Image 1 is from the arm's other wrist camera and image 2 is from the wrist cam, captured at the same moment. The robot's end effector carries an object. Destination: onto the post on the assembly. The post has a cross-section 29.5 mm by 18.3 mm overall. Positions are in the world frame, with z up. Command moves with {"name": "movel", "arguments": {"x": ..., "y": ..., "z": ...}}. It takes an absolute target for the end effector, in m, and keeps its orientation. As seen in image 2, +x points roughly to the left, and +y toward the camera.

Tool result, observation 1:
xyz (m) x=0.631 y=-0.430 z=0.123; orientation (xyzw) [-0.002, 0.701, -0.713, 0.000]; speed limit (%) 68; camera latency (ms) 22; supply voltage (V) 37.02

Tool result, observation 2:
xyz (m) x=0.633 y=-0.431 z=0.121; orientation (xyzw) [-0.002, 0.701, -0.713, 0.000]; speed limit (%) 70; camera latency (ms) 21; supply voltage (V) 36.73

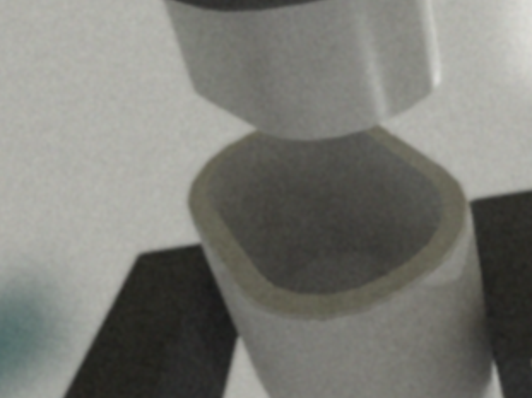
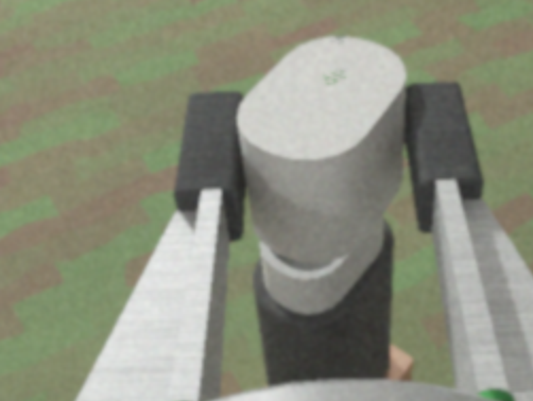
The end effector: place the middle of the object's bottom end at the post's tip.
{"name": "movel", "arguments": {"x": 0.635, "y": -0.434, "z": 0.109}}
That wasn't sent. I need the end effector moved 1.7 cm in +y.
{"name": "movel", "arguments": {"x": 0.633, "y": -0.414, "z": 0.121}}
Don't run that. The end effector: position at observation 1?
x=0.631 y=-0.430 z=0.123
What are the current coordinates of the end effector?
x=0.633 y=-0.431 z=0.121
